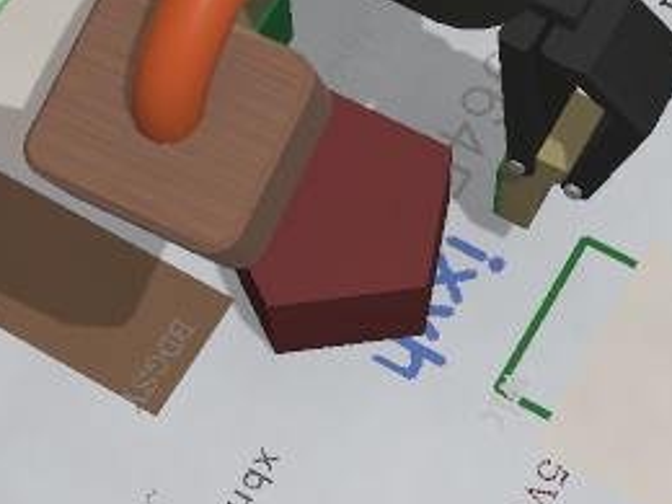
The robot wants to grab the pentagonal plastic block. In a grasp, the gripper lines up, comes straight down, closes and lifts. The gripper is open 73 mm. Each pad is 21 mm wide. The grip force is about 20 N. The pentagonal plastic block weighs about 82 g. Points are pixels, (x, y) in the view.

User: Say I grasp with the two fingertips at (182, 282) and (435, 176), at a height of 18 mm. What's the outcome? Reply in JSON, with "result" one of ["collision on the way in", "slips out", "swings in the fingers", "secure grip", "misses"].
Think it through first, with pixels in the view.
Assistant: Way in: a finger hits the pentagonal plastic block at (448, 171).
Answer: {"result": "collision on the way in"}
